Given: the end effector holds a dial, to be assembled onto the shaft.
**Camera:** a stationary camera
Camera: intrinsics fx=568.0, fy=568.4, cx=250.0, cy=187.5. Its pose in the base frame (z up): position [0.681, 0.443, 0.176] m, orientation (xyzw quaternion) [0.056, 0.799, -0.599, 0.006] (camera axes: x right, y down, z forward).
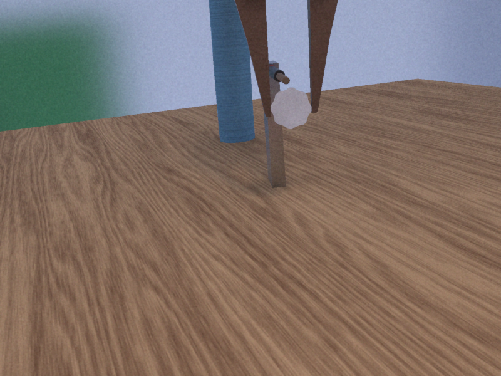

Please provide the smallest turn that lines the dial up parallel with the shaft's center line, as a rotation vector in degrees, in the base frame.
[-6, 0, 8]

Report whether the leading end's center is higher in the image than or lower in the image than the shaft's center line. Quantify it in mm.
lower, 22.4 mm

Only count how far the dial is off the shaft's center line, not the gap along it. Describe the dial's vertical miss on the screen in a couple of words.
Too far down

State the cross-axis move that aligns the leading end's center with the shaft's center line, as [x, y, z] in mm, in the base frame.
[2.3, 0.0, 22.6]

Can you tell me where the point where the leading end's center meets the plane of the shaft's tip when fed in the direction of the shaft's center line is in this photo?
(290, 107)

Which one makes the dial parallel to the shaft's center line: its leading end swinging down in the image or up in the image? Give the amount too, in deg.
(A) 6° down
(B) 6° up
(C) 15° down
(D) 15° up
B

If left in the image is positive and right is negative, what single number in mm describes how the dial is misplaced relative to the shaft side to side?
-4.0 mm

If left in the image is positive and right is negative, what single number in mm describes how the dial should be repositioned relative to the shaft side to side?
+4.0 mm

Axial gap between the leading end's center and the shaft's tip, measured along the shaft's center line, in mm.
Can't tell exactly when looking along the axis: roughly 0 to 18 mm. A side view would settle it.

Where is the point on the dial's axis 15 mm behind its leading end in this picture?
(290, 108)

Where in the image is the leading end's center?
(291, 107)

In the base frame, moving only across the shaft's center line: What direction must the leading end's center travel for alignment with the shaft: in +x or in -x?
+x

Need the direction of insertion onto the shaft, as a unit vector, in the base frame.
[0.00, -1.00, 0.00]

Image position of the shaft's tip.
(286, 80)

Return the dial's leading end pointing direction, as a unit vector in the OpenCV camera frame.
[0.07, -0.18, 0.98]
